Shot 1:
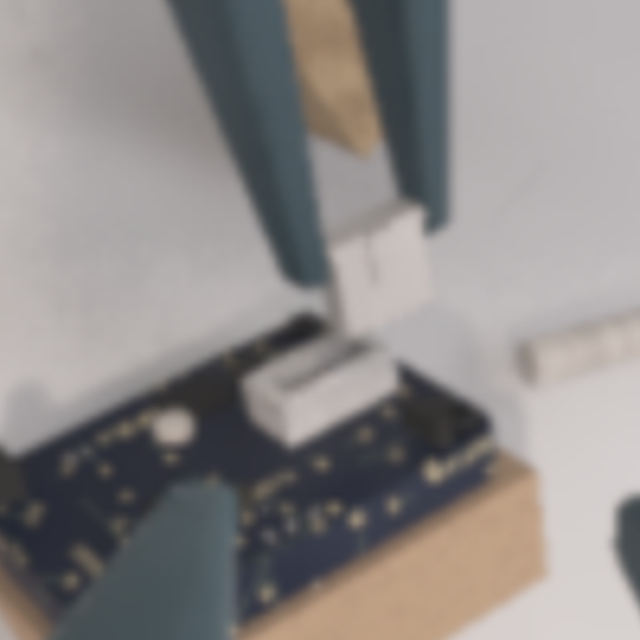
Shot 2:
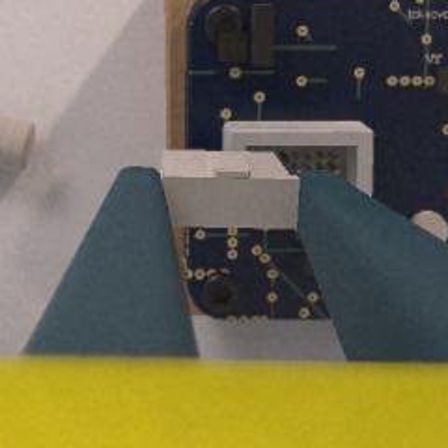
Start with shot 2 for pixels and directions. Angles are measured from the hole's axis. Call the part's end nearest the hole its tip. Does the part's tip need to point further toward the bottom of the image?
Yes
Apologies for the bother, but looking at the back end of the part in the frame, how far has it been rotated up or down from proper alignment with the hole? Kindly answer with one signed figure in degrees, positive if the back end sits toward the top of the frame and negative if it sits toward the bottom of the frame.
-2°
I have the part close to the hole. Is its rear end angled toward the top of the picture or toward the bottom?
Bottom
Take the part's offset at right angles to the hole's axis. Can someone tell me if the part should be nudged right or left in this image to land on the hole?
It should be nudged right.
